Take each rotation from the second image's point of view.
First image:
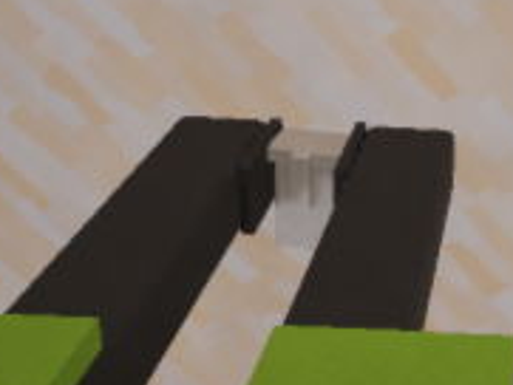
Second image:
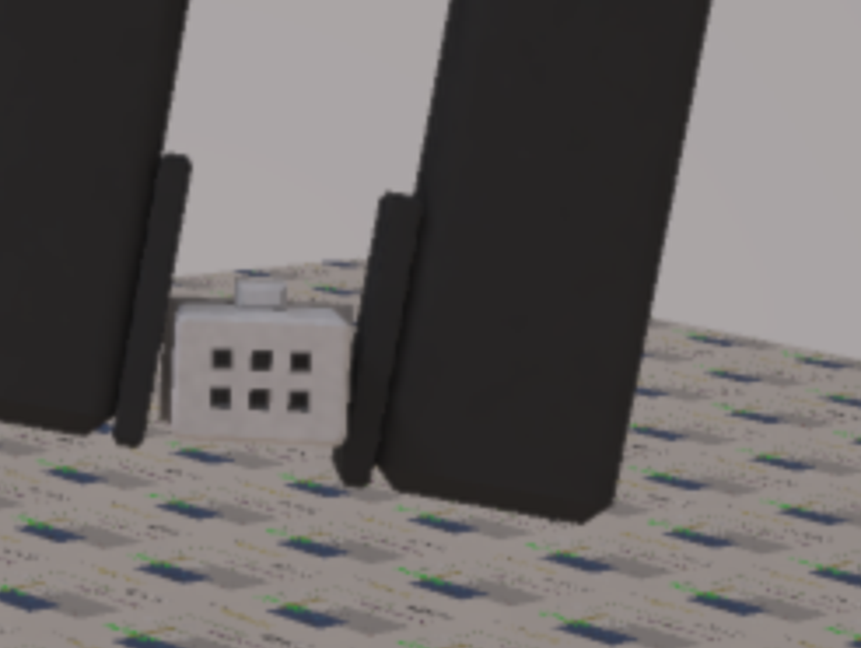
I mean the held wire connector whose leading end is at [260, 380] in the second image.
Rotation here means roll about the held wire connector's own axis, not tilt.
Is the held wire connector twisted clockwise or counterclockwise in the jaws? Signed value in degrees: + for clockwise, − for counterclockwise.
-8

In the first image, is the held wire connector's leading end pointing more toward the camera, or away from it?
away

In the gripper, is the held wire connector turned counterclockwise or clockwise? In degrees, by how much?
counterclockwise, 8 degrees

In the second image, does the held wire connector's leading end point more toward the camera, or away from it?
toward
